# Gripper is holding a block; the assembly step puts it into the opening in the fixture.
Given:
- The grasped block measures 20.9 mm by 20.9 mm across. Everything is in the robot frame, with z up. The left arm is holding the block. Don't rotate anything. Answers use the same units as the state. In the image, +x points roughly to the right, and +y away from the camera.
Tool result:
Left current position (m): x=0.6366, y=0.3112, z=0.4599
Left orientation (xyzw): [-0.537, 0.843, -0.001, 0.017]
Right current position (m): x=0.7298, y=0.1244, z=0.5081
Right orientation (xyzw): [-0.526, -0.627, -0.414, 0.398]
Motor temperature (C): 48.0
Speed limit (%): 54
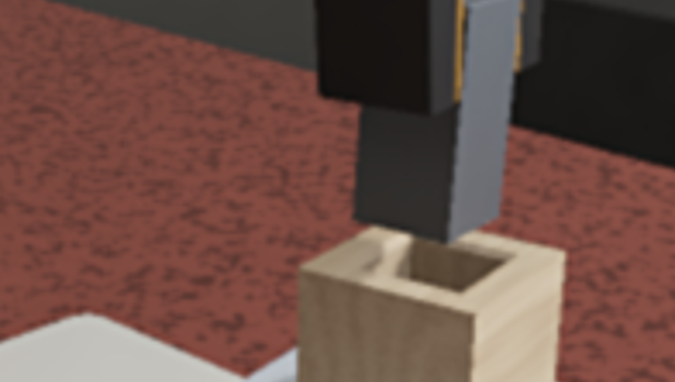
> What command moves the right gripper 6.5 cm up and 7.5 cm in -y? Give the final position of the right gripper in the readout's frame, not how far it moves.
x=0.7298, y=0.0494, z=0.5731
